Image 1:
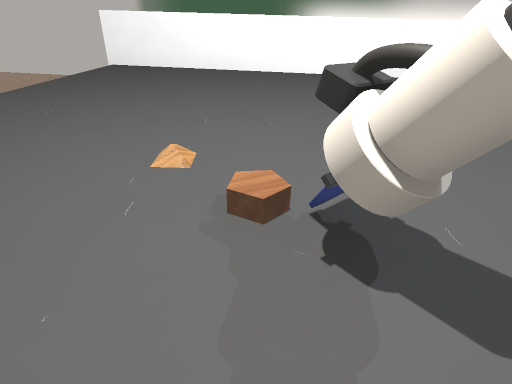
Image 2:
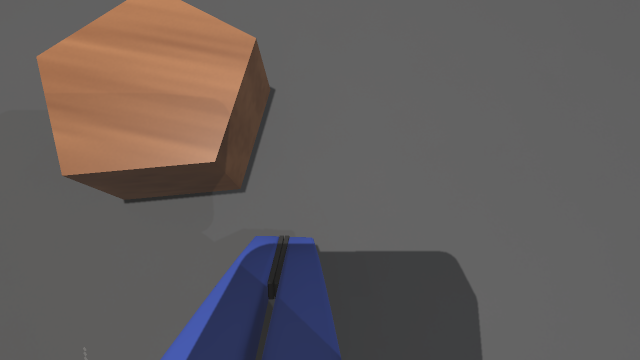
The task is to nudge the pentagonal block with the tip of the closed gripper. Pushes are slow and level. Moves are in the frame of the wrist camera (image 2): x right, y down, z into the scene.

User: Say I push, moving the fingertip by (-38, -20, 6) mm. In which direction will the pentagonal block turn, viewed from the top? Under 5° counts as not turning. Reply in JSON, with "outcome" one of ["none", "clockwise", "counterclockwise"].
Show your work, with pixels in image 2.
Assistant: The push goes from (284, 242) to (148, 167).
In image 2, it goes mostly left.
The center of mass is at (167, 102). Projected to the push's height, it's at (172, 108).
The push's line passes below the center of mass.
Pushing left, below the center of mass, turns it clockwise.
Answer: {"outcome": "clockwise"}

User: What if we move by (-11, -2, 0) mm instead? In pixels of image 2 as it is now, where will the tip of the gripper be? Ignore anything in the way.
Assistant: (240, 236)

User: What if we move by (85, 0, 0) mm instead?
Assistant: (616, 242)

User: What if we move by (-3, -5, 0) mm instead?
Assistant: (273, 222)
